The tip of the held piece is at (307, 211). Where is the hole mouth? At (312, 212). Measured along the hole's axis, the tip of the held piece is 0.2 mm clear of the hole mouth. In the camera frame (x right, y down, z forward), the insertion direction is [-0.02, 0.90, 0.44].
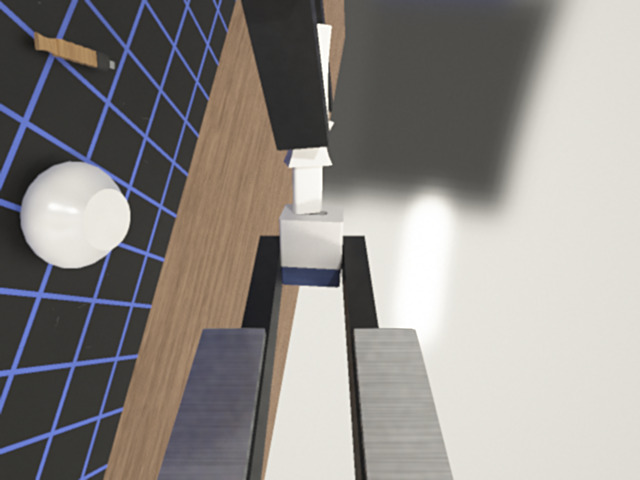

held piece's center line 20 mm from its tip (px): (307, 163)
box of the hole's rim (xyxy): [298, 210, 327, 215]
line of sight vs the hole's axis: 68.2 degrees
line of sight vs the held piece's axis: 68.7 degrees
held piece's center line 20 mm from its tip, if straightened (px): (307, 164)
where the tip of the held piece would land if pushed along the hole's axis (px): (307, 211)

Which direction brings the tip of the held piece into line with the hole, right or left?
right

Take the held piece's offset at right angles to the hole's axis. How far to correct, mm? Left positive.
-2.3 mm

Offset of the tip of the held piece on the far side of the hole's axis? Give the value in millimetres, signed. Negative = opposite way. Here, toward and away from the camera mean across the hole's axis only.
0.8

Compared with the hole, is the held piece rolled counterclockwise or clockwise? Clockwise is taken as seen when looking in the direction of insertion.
counterclockwise

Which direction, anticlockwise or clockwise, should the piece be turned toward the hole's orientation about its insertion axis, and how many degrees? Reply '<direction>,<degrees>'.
clockwise,20.7

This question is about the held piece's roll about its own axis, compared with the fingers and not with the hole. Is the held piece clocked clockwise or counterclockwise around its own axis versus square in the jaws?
counterclockwise

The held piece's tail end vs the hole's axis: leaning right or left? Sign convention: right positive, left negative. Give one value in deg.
0.0

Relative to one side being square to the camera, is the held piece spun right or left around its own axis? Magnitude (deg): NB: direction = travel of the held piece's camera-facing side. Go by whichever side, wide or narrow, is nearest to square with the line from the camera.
right, 14.8 degrees
